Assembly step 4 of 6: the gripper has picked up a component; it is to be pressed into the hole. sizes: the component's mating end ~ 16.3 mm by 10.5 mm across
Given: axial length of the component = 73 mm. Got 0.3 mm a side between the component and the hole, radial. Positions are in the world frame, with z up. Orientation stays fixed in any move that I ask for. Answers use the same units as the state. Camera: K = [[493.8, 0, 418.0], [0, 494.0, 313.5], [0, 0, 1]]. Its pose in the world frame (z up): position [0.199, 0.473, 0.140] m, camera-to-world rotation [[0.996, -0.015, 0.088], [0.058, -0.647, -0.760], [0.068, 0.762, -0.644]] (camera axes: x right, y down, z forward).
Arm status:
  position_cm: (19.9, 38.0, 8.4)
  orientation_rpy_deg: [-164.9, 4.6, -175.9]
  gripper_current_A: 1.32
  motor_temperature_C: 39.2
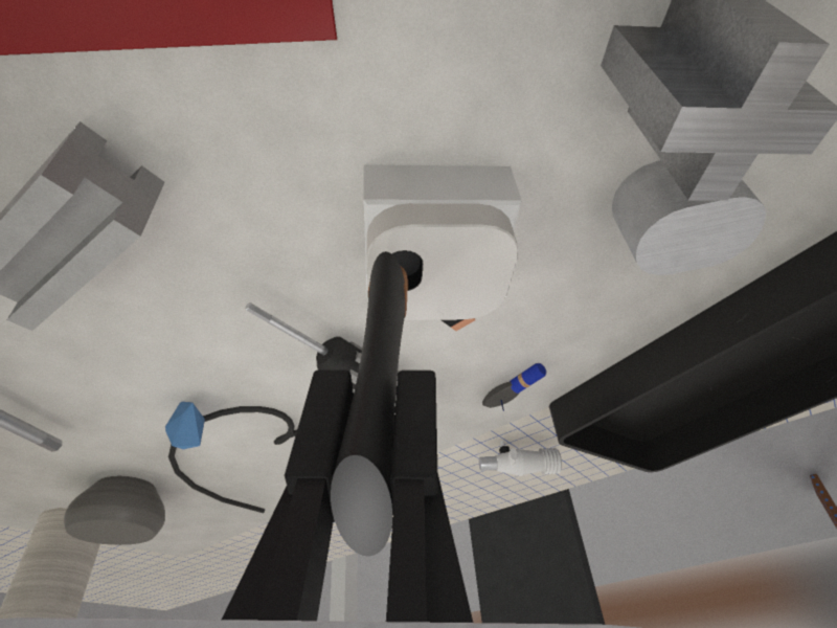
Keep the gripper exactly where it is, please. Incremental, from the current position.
(0.0, 0.0, 0.0)
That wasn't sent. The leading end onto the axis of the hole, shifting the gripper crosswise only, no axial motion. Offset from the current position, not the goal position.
(0.4, 0.0, 0.0)
